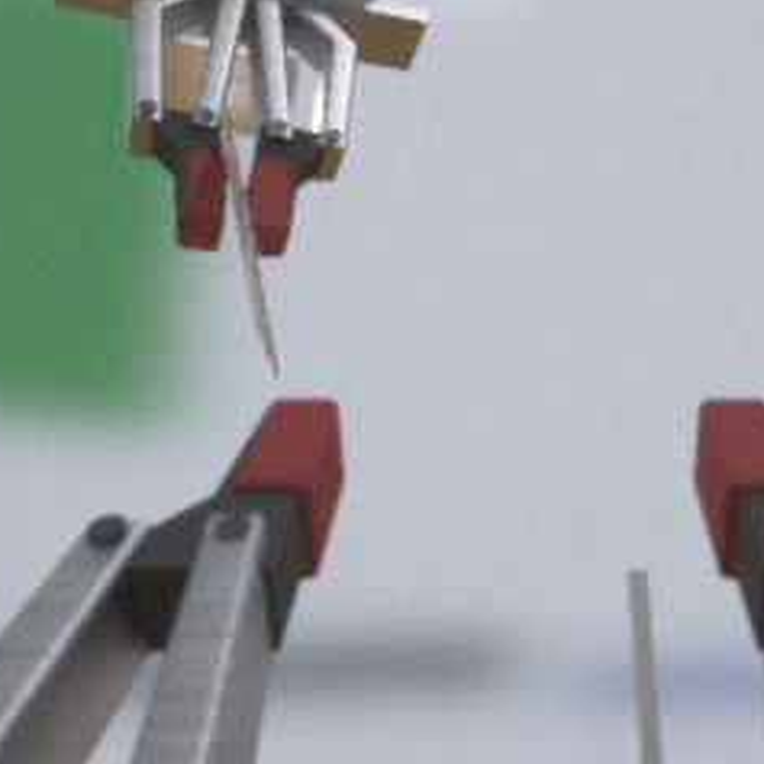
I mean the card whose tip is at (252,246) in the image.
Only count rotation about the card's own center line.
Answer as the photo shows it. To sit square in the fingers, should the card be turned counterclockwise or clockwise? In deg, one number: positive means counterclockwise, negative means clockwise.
-17
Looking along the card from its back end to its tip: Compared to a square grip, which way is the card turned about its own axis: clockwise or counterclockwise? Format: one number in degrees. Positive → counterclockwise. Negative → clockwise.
-17
